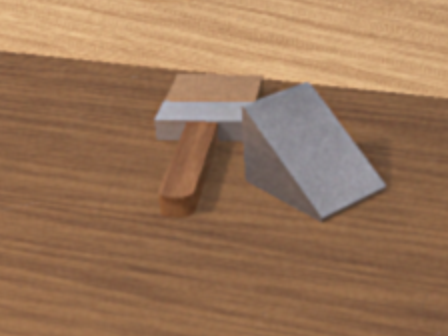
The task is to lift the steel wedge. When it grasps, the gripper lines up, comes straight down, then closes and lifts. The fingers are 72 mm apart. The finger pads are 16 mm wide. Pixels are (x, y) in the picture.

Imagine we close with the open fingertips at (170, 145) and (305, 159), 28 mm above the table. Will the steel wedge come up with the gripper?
No
